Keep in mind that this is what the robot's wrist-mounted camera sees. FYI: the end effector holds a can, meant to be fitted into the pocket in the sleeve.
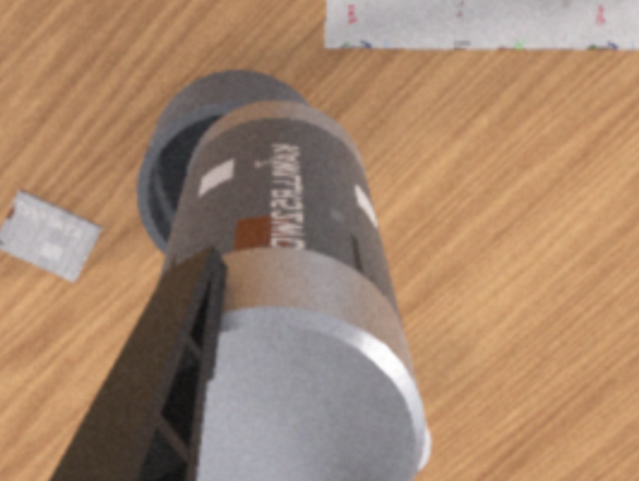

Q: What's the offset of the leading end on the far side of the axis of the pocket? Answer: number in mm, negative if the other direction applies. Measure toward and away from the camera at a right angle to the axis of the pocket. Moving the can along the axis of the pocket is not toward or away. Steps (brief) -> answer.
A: Leading end at x=276, y=181, pocket at x=235, y=196
Gap along the axis ≈ 11.6 mm
Pushed straight in, it lands at x=276, y=165
Its miss has a component of 31.6 px nearer to the camera
Scale that way ≈ 3.02 px/mm
Offset = 31.6 / 3.02 = 10.5 mm
Final answer: -10.5
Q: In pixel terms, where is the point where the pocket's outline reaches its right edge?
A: x=322, y=198
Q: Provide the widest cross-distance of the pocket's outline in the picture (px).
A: 175 px
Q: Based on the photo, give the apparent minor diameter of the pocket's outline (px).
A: 159 px
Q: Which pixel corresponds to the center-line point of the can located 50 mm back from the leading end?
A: x=275, y=273
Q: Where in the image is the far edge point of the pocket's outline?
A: x=233, y=274
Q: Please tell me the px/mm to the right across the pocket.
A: 3.3
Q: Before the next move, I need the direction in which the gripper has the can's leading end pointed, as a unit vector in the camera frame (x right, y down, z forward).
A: [0.00, -0.29, 0.96]
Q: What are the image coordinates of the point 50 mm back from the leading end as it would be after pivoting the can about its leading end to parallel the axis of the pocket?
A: x=280, y=270
